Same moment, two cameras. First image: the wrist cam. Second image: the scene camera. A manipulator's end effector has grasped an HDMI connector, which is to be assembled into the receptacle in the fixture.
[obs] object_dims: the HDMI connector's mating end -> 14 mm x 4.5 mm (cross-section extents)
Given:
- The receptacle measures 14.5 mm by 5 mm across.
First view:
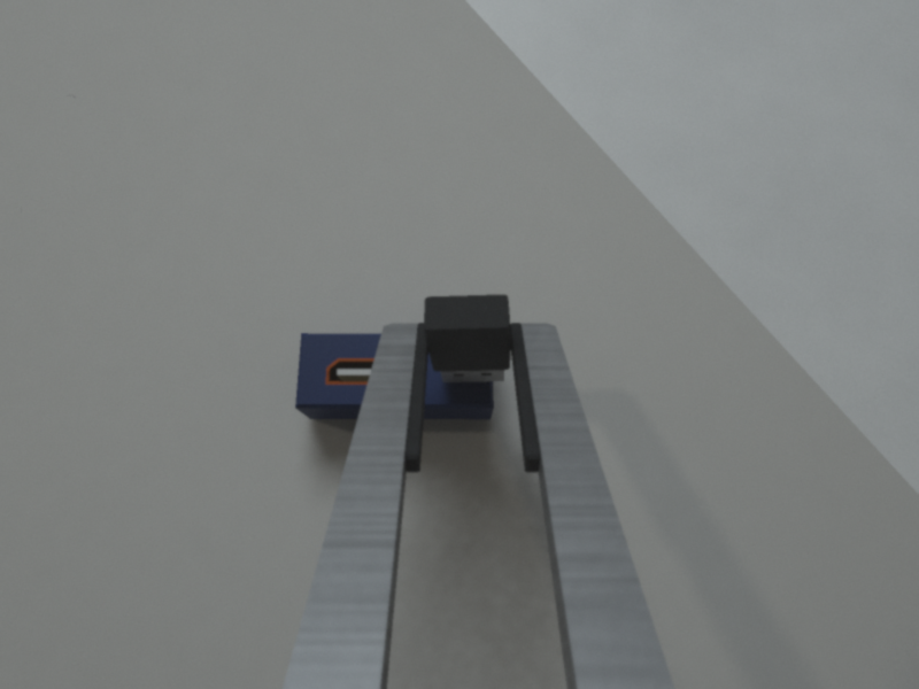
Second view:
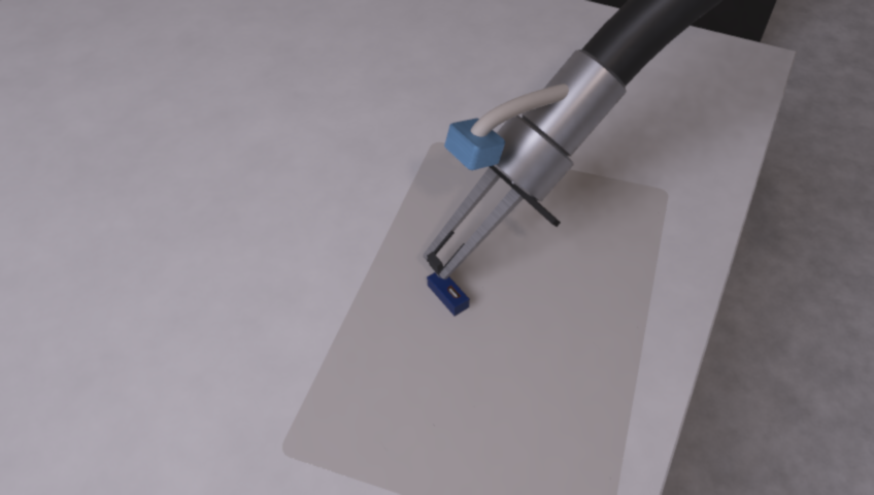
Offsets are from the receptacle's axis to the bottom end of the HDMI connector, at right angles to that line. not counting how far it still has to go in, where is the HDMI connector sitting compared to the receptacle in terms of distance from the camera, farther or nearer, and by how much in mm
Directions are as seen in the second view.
farther, 22 mm

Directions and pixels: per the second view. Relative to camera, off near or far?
Far

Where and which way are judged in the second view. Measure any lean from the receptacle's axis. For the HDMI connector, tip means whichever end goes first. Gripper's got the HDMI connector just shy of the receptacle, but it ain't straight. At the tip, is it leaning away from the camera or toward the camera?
Away

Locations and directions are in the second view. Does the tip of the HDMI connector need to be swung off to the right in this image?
No.

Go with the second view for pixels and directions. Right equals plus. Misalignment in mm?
-14 mm

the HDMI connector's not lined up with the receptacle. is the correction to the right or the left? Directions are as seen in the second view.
to the right

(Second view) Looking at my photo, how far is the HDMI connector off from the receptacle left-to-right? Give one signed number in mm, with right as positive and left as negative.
-14 mm
